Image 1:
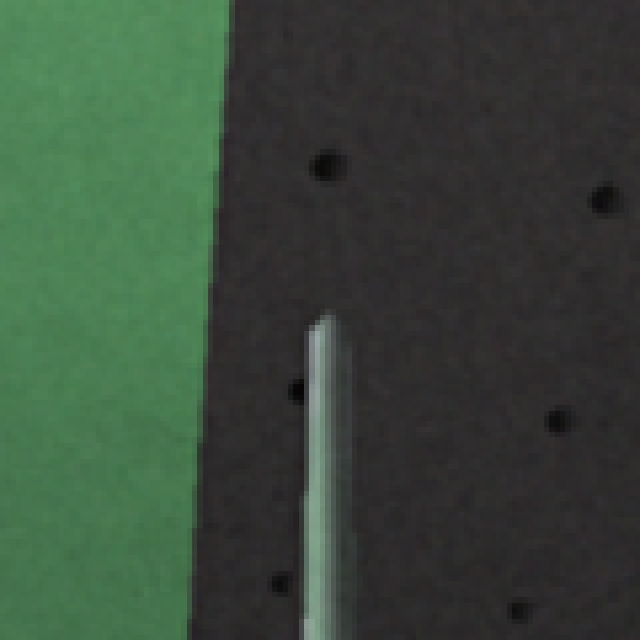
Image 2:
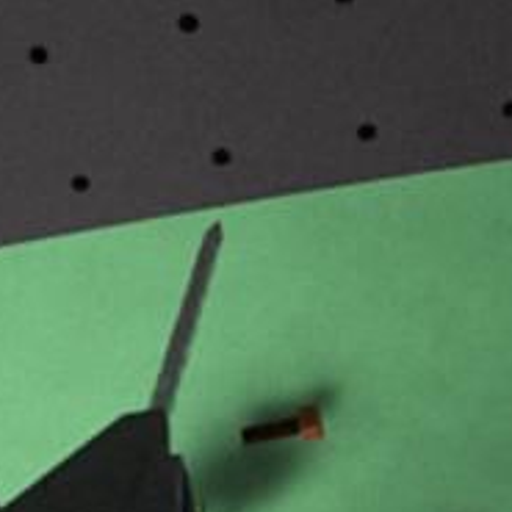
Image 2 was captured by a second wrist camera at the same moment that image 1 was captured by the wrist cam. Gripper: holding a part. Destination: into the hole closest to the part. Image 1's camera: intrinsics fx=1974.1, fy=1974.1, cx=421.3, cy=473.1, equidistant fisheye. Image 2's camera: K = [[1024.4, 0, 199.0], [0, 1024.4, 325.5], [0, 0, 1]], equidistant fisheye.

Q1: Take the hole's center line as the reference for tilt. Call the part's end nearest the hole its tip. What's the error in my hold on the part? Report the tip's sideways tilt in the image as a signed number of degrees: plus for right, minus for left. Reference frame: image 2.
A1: 8.7°
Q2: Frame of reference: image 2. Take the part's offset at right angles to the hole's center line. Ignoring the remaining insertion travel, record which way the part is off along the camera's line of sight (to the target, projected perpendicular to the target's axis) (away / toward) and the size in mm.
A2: Toward, 1.9 mm
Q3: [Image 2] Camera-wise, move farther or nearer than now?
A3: Farther
